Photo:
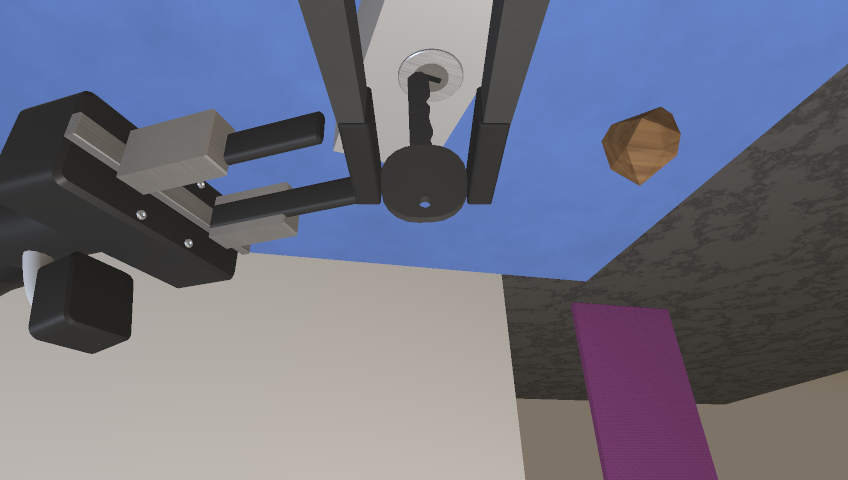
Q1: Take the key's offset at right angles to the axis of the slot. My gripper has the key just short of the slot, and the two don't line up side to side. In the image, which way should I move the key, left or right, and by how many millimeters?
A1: Right, 5 mm

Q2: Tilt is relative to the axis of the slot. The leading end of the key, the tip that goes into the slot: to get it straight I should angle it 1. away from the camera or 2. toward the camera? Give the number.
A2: 1

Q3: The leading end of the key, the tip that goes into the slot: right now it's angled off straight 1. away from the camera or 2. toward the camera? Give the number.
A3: 2

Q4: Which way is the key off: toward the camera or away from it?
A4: Toward the camera, 10 mm.

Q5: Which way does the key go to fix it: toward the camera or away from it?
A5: Away from the camera, 10 mm.

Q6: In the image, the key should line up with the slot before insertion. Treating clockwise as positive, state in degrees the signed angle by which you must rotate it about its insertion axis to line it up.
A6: +21°

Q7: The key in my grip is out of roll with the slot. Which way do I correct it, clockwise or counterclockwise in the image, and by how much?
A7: Clockwise, by 21°.
